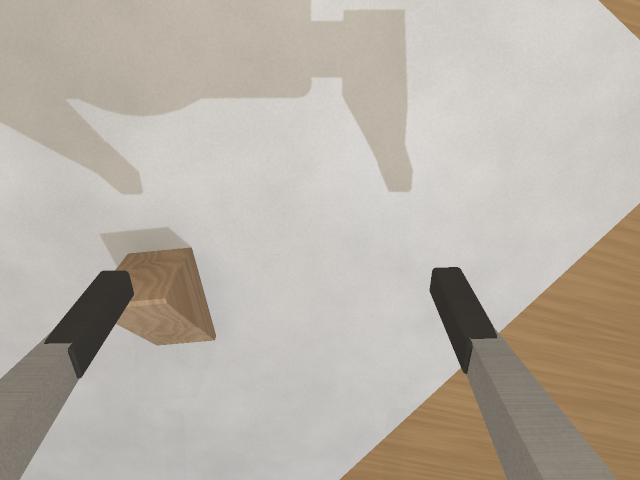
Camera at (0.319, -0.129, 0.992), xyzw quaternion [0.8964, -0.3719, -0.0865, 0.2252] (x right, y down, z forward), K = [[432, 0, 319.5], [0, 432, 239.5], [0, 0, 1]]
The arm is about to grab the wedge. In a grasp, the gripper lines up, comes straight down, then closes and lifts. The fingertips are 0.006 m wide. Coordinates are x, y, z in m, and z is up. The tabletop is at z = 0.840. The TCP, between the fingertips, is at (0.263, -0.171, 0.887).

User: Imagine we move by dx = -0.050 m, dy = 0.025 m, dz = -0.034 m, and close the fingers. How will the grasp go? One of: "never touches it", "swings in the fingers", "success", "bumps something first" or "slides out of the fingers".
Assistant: success

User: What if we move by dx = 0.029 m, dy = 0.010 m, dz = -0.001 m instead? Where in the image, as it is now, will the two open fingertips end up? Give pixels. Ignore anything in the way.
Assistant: (161, 191) and (491, 188)

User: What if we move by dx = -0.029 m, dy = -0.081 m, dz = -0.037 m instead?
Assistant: (280, 382) and (471, 379)

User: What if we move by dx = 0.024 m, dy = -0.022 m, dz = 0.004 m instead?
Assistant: (244, 286) and (551, 282)

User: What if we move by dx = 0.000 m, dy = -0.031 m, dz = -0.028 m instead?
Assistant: (231, 289) and (463, 286)

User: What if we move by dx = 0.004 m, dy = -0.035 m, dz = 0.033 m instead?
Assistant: (214, 433) and (564, 429)

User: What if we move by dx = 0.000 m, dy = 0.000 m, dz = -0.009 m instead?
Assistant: (143, 266) and (423, 263)

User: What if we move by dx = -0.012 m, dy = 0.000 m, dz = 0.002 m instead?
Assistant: (106, 311) and (399, 308)
